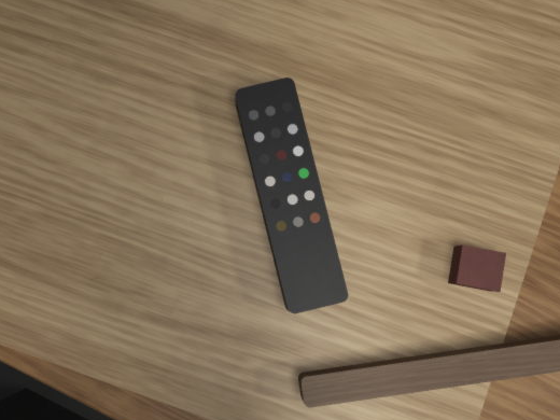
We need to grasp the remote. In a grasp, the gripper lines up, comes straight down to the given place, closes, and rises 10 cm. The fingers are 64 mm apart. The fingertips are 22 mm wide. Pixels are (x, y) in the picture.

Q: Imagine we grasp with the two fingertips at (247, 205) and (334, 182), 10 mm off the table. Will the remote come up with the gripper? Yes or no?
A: Yes
